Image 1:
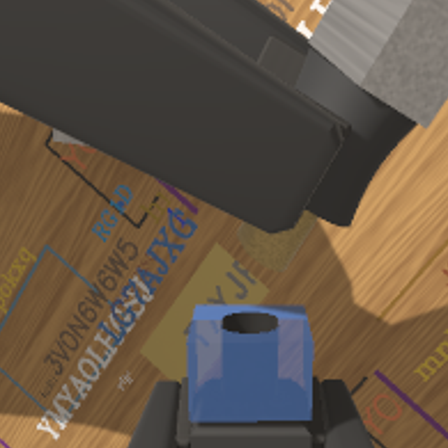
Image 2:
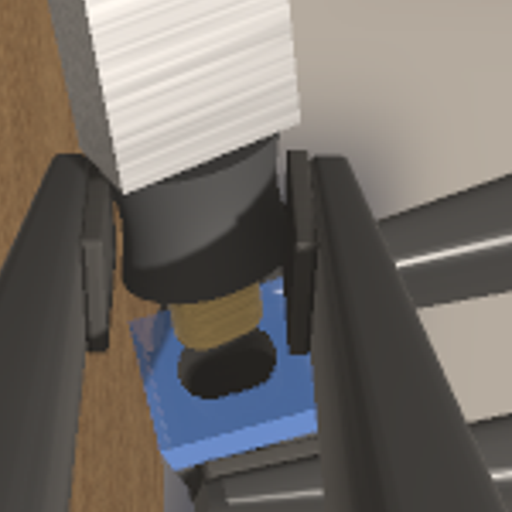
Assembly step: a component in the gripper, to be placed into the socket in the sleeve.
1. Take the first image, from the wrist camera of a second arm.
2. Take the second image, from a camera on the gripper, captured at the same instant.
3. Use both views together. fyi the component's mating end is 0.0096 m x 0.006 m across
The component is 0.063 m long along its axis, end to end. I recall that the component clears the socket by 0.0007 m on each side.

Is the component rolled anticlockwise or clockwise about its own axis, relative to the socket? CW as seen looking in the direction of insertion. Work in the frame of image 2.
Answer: anticlockwise

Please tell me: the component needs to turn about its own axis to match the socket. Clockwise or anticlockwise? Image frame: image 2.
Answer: clockwise

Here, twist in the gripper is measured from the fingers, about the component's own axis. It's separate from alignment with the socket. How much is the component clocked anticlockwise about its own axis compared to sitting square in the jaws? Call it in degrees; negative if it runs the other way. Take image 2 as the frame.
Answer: 28

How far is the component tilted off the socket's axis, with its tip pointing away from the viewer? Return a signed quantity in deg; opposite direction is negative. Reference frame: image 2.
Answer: -31

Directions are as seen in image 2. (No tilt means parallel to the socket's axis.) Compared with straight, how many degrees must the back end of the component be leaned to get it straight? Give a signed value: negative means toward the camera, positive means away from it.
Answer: -31°

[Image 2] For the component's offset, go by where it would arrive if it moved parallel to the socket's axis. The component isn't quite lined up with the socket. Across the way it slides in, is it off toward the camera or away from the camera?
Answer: away

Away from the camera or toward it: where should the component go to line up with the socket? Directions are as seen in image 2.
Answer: Toward it
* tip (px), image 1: (260, 252)
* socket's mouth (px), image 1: (249, 322)
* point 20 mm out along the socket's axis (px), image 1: (249, 161)
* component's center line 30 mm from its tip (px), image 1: (401, 24)
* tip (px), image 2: (219, 324)
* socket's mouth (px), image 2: (226, 362)
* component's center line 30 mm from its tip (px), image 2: (178, 68)
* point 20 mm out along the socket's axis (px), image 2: (203, 304)
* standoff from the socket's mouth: 9 mm
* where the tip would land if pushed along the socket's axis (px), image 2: (229, 349)
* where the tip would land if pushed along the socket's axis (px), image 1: (260, 323)

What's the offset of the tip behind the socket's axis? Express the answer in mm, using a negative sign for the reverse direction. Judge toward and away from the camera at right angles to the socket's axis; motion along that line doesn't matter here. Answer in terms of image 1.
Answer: -1

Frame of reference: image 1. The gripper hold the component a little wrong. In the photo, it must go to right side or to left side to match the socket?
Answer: Left side

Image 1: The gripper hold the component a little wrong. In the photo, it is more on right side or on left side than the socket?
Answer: Right side
